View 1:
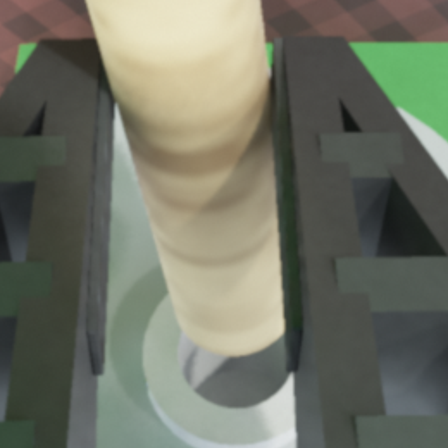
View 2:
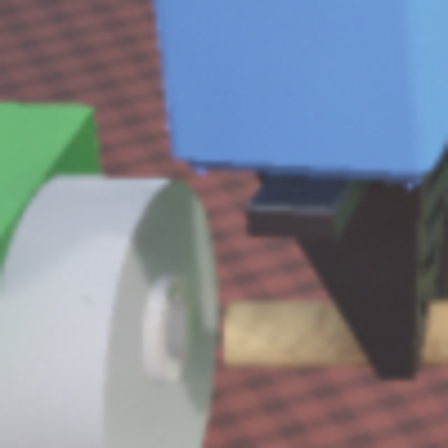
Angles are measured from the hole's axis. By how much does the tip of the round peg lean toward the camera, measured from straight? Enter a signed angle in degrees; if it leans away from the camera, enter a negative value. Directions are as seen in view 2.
4°

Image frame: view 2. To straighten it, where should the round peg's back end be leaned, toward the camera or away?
It should be leaned toward the camera.

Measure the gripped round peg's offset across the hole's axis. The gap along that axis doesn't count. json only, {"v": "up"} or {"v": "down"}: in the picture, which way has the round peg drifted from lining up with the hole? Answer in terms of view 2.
{"v": "down"}

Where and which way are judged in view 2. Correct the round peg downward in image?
No

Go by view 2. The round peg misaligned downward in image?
Yes

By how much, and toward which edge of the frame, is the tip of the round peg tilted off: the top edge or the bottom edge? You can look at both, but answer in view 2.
2° toward the bottom edge

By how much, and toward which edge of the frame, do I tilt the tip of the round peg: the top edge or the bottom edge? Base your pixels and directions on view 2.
2° toward the top edge

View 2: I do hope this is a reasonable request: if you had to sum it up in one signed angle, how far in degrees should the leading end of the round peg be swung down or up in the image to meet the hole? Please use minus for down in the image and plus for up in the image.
+2°
